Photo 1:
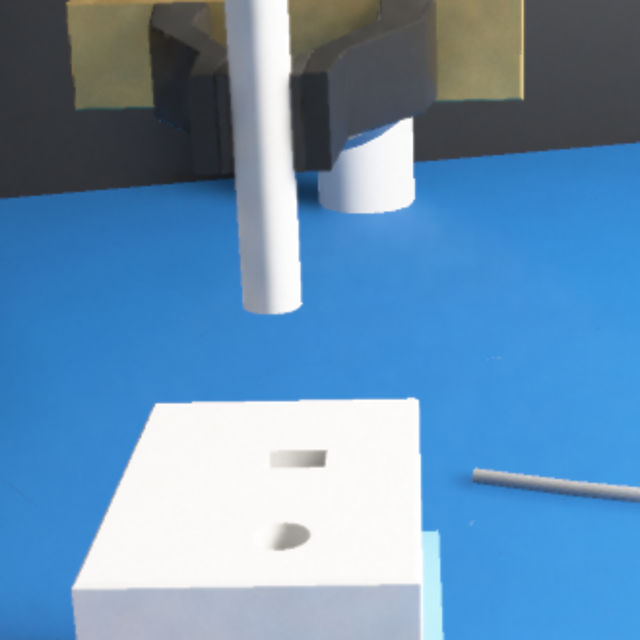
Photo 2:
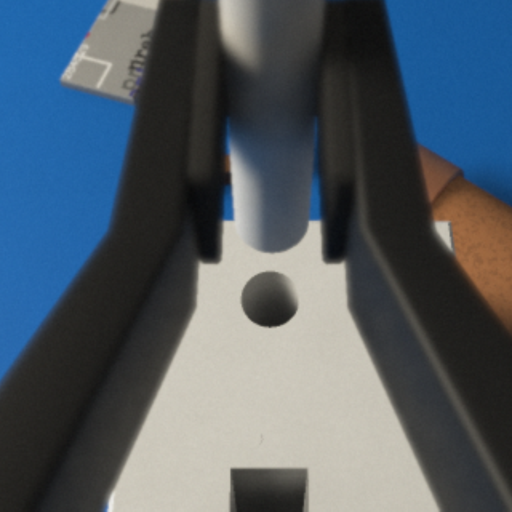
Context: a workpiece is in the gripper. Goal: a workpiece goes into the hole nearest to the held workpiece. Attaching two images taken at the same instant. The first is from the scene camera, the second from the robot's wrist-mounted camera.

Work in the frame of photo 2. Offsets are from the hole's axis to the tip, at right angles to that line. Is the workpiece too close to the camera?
Yes.
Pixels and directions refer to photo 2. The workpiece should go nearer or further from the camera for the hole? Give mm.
Further, 6.4 mm.
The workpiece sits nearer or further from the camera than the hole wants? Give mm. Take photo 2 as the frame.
Nearer, 6.4 mm.
